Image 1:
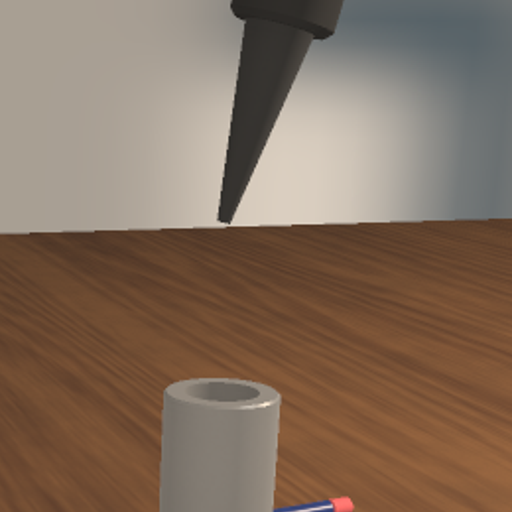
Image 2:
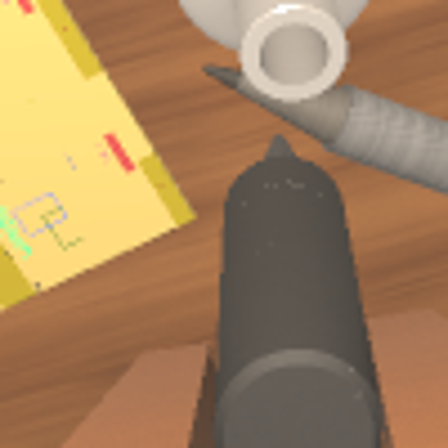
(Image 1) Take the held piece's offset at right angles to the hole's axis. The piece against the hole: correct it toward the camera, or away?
toward the camera
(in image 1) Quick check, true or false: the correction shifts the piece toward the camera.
True
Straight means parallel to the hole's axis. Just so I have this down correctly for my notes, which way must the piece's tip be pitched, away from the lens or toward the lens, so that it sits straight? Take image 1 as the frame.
Away
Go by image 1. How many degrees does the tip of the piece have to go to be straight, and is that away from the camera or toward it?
5°, away from the camera
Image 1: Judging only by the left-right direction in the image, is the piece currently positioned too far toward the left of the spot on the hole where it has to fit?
Yes
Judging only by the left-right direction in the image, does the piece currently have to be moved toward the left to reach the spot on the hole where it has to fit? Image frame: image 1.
No
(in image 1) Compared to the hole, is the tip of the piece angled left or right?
Left.
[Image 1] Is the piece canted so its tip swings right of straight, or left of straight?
Left
